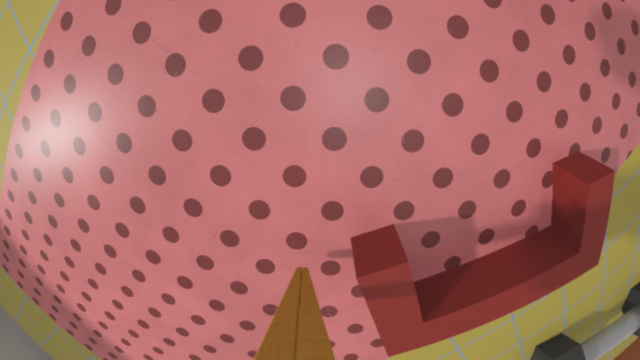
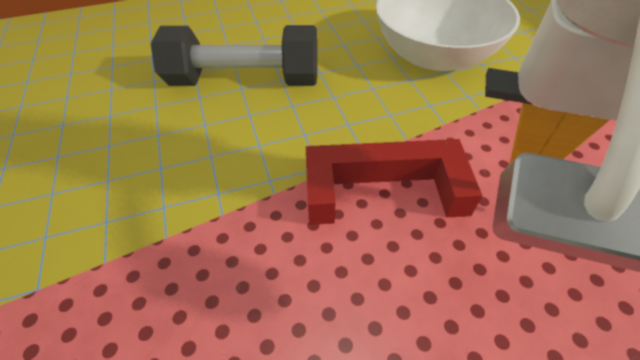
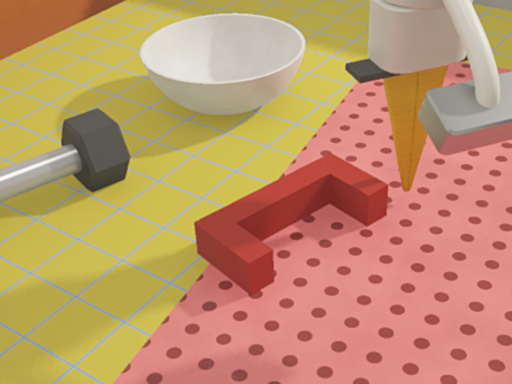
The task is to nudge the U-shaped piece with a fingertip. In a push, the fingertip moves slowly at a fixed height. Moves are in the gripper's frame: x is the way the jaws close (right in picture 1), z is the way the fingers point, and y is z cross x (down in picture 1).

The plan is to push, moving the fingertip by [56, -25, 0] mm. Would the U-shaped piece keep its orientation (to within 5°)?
No
